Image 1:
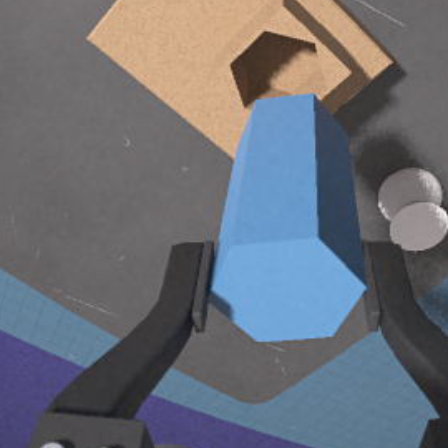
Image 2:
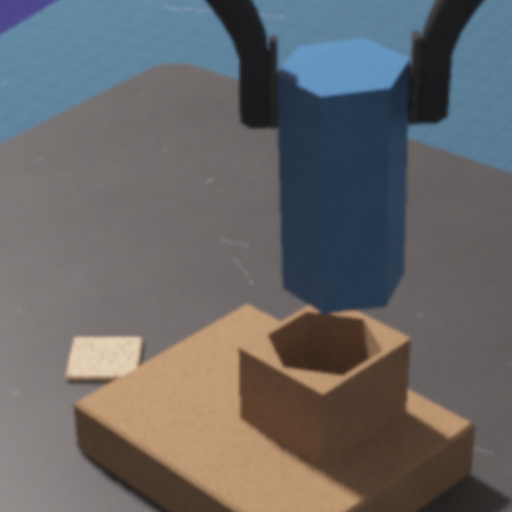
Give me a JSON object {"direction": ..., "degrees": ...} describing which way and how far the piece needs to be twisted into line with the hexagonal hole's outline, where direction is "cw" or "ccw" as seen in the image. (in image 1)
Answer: {"direction": "cw", "degrees": 23}

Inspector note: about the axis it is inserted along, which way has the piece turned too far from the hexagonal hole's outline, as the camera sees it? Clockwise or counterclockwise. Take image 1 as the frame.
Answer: counterclockwise

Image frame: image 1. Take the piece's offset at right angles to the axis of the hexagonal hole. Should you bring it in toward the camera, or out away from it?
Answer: In toward the camera

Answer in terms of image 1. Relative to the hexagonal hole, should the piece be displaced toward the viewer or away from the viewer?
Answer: Toward the viewer

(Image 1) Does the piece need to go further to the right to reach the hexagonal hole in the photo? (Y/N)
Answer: N

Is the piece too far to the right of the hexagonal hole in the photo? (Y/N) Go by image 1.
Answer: Y

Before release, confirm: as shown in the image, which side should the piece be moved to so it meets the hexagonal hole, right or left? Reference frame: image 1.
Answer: Left
